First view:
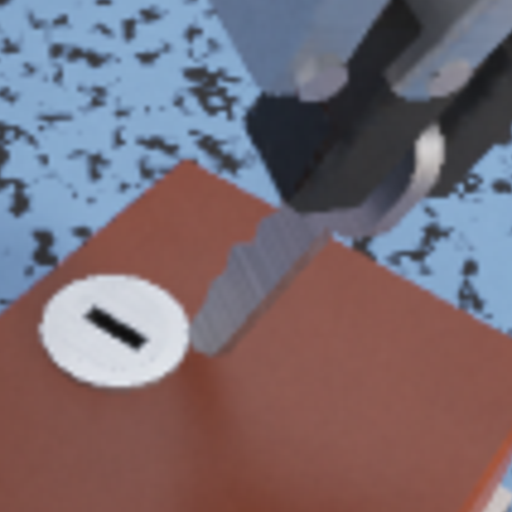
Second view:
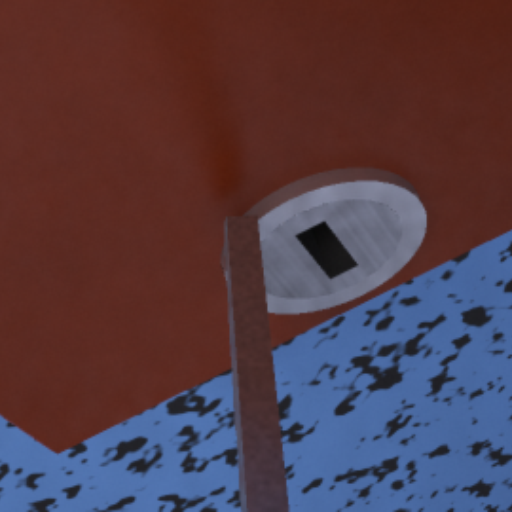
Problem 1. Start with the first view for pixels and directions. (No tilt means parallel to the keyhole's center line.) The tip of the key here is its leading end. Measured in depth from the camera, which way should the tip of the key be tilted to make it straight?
Toward the camera
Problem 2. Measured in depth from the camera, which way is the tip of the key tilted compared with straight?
Away from the camera
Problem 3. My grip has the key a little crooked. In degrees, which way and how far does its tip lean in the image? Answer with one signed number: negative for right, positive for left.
19°
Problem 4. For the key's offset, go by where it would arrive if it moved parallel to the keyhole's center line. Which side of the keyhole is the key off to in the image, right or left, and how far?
Right, 11.2 mm
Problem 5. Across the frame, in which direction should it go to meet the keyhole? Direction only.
left
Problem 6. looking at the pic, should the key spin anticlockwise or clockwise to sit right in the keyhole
anticlockwise
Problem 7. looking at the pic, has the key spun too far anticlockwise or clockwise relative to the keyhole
clockwise
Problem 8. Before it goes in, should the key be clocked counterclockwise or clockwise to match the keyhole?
counterclockwise
